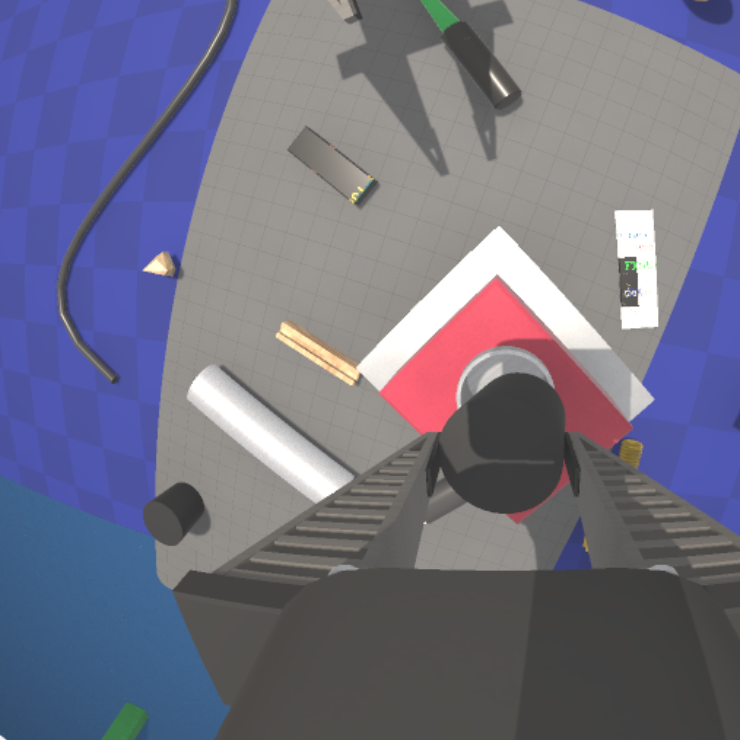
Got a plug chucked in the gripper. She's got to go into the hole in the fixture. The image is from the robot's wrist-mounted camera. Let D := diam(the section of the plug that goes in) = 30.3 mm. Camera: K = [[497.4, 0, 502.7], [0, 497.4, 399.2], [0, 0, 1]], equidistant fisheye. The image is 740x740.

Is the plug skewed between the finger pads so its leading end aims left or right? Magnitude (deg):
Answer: Right, 11°

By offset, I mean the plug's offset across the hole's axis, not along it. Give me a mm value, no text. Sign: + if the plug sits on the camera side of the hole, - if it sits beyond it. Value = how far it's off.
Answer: -2.1

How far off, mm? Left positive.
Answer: -4.0 mm

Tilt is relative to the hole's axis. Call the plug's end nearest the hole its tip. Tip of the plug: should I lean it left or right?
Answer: Left.

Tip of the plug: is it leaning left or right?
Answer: Right.
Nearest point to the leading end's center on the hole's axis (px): [506, 411]
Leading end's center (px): [519, 417]
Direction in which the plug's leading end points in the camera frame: [0.19, -0.29, 0.94]
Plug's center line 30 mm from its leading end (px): [500, 455]
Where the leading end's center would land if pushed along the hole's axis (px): [518, 404]
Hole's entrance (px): [505, 399]
